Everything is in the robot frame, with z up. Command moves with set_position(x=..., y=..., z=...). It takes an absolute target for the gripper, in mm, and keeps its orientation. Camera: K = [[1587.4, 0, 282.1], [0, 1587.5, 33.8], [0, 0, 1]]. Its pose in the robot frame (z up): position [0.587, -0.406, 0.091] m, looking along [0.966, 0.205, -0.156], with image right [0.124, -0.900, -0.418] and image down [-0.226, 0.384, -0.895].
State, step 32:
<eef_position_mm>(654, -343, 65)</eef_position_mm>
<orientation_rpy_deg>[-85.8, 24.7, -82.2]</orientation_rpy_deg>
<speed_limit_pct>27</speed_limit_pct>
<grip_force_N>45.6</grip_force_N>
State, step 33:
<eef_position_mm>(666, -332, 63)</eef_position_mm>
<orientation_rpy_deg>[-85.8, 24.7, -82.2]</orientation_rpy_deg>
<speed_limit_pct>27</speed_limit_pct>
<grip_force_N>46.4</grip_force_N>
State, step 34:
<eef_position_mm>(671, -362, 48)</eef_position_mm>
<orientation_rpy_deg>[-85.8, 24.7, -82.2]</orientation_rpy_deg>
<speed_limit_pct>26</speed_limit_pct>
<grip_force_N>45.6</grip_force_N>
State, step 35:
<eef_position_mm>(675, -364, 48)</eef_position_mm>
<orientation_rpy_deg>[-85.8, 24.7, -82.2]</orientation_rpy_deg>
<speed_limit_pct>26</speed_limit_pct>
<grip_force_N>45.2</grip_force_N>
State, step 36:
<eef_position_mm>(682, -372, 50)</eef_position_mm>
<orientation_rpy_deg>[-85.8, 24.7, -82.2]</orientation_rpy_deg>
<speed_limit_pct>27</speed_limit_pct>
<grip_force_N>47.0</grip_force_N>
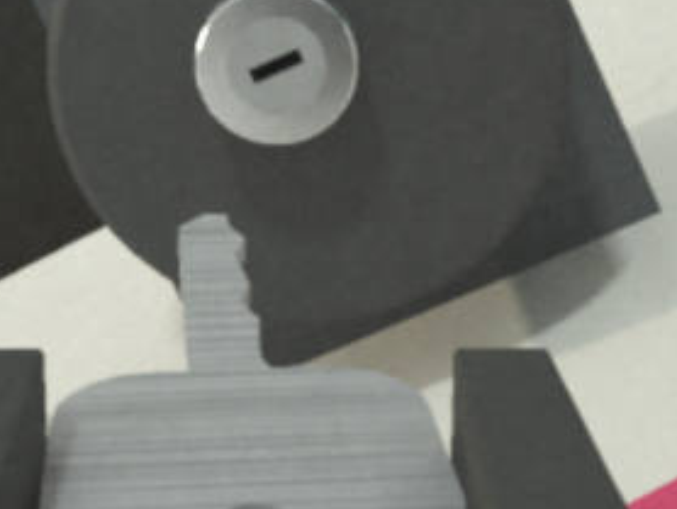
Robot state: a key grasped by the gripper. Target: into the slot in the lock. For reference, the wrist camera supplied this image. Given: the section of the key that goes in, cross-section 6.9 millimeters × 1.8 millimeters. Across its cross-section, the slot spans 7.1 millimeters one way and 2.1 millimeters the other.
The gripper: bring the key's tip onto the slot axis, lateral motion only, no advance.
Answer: set_position(x=682, y=-376, z=51)
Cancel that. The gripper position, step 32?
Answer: (654, -343, 65)
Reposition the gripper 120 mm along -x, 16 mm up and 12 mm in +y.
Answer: set_position(x=562, y=-360, z=66)
